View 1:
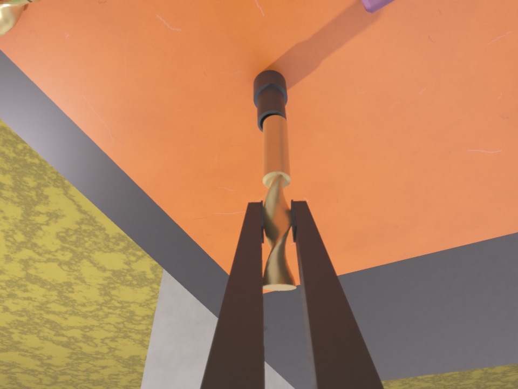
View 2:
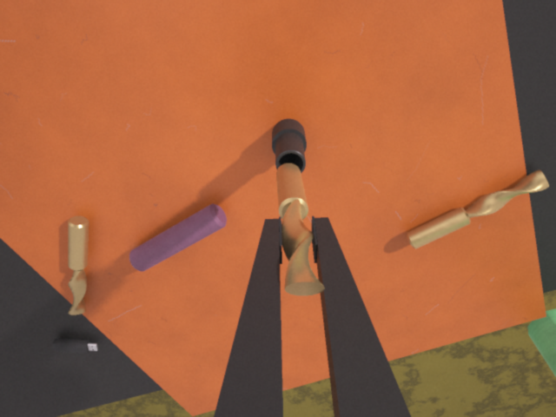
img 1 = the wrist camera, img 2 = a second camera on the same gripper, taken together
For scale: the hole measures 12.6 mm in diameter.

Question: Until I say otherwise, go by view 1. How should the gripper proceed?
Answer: Tilt the held drill bit's rear end 5° to the near side, pivoting on its leading end. Shift the held drill bit 1.6 mm left and 3.0 mm to the far side. Then slide it straight in.
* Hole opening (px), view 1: [272, 123]
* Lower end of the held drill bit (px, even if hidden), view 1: [275, 123]
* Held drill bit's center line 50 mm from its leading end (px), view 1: [277, 201]
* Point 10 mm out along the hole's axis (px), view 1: [272, 135]
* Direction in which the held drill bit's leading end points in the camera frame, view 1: [0.01, -0.78, 0.62]
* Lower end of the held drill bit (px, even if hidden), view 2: [288, 173]
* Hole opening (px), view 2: [290, 164]
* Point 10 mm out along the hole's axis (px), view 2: [291, 173]
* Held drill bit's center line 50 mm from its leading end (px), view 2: [295, 224]
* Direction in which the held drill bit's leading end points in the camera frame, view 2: [-0.03, -0.48, 0.88]
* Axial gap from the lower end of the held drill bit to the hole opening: 4.0 mm
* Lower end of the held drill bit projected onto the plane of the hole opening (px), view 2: [288, 169]
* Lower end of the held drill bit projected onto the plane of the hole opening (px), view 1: [274, 118]
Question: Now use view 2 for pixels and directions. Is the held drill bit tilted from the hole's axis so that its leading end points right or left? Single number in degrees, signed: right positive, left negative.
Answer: -2
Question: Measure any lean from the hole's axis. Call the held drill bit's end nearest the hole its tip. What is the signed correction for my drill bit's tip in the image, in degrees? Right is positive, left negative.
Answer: 2°
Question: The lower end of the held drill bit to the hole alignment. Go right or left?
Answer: Right
